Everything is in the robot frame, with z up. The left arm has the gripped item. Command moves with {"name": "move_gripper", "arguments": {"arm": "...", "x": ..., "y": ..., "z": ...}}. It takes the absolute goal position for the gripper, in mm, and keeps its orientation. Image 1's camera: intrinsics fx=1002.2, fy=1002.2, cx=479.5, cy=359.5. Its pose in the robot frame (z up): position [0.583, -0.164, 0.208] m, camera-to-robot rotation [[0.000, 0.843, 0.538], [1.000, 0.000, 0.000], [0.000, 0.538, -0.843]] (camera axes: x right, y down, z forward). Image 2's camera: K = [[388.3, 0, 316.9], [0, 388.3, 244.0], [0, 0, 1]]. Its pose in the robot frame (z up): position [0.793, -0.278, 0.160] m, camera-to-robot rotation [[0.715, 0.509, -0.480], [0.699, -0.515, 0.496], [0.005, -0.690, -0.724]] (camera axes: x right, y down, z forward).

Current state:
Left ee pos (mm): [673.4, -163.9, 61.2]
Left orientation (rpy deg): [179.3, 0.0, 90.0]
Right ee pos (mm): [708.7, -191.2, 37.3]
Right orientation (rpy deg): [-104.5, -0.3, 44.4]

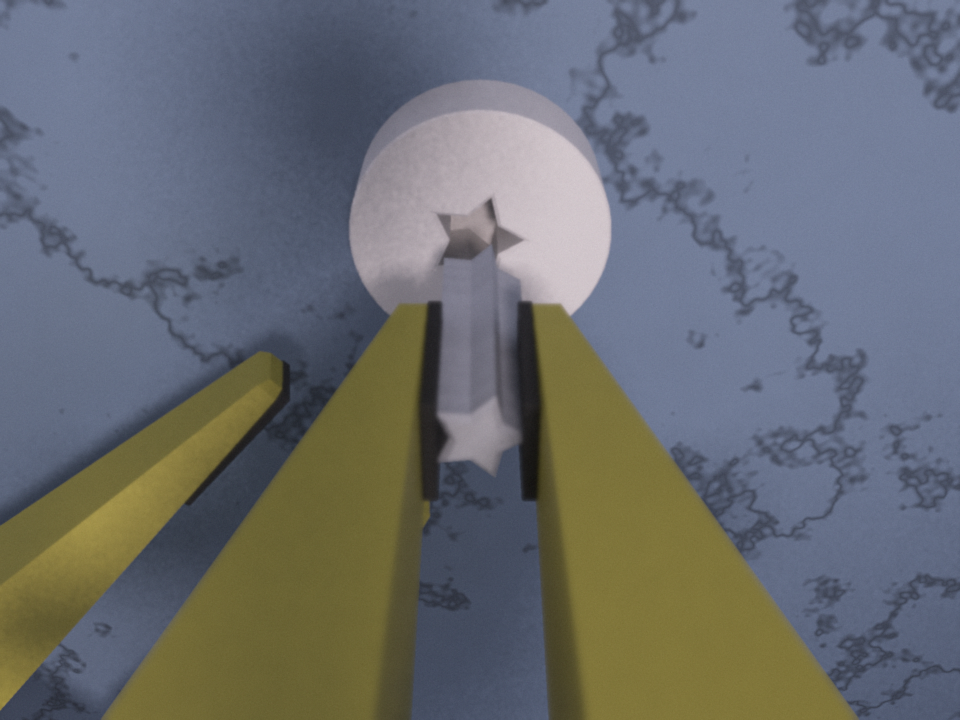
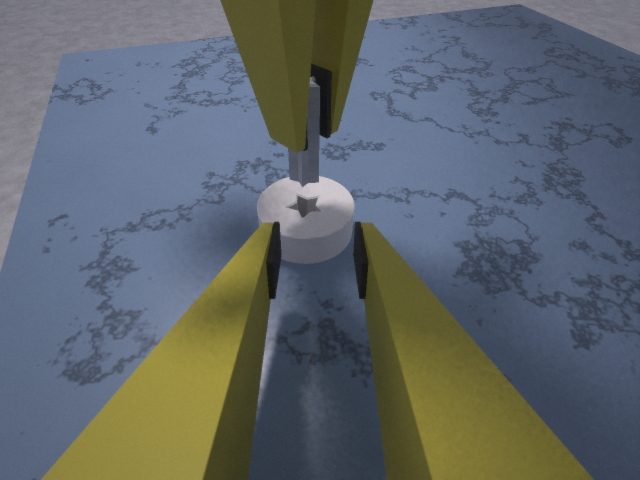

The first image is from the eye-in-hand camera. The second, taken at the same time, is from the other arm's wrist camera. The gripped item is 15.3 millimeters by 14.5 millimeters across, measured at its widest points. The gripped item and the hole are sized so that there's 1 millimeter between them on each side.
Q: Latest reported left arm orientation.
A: [179.3, 0.0, 90.0]
